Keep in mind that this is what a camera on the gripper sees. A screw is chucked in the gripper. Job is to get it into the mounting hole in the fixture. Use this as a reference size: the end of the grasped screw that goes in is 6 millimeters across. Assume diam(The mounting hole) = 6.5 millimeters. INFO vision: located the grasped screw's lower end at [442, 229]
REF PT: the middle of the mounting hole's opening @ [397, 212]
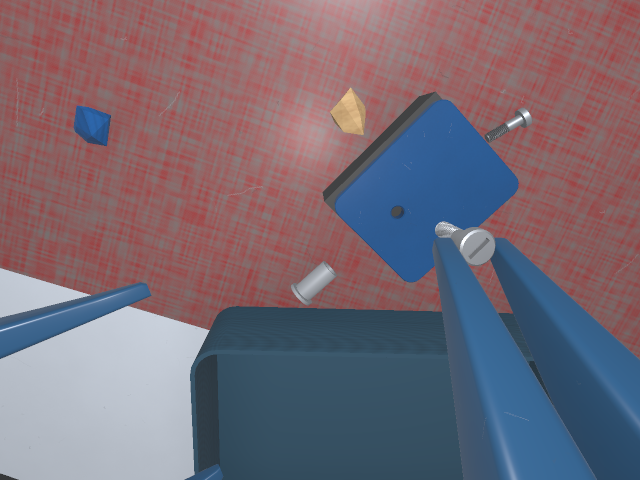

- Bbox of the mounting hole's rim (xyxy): [391, 206, 404, 219]
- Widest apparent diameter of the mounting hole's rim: 13 px
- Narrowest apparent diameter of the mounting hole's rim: 12 px
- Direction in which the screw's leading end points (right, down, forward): [-0.14, -0.24, 0.96]
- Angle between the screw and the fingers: 21°
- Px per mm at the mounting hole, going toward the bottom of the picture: 1.9
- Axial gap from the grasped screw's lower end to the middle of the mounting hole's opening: 6.7 cm
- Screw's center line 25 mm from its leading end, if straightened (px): [467, 248]
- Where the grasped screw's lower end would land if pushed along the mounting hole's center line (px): [402, 198]
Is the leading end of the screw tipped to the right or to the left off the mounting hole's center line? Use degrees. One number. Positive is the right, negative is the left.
-7
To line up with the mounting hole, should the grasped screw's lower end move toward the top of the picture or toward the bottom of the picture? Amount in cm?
Down, 0.7 cm
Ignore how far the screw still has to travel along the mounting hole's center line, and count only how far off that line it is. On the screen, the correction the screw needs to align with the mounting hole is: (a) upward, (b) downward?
(b) downward
